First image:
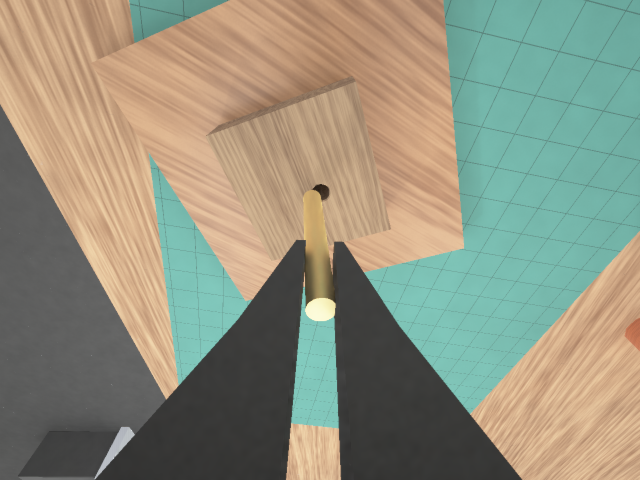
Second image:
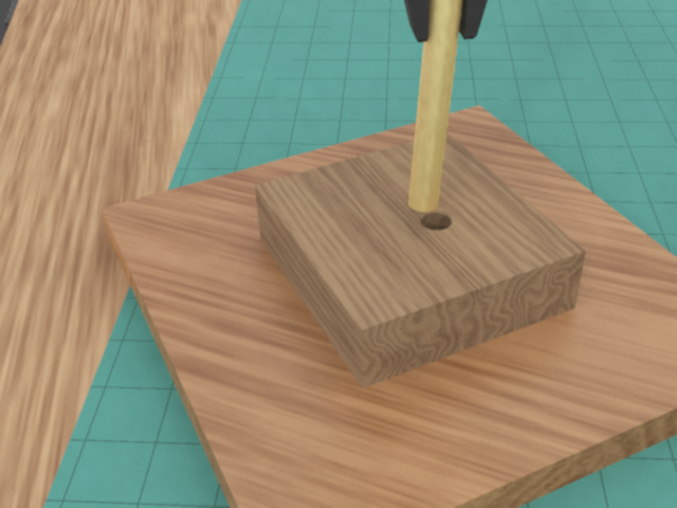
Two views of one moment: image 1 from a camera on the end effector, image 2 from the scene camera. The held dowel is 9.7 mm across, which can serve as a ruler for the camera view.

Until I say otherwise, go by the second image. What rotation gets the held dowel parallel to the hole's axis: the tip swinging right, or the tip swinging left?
Right
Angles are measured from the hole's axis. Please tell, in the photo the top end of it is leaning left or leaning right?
right
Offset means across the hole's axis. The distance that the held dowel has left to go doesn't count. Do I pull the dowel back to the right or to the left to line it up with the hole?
right
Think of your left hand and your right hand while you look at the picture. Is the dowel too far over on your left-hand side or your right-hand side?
It's too far over on the left-hand side.
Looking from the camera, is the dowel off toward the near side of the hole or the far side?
Near side
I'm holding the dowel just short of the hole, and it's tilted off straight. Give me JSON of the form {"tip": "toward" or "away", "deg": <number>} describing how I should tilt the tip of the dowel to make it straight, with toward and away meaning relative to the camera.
{"tip": "away", "deg": 3}
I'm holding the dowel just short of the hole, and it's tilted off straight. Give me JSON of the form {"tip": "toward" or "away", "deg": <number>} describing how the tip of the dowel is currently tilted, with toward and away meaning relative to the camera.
{"tip": "toward", "deg": 3}
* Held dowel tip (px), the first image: [312, 198]
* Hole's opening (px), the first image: [320, 192]
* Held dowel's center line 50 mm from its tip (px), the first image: [316, 248]
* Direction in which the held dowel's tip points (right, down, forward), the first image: [-0.06, -0.52, 0.85]
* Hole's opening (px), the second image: [436, 220]
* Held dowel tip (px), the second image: [423, 204]
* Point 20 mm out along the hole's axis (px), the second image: [438, 168]
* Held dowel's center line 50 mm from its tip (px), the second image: [438, 58]
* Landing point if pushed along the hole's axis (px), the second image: [422, 221]
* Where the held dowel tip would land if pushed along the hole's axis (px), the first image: [312, 192]
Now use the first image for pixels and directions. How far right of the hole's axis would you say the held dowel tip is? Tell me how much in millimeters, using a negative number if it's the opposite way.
-5
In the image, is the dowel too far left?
Yes
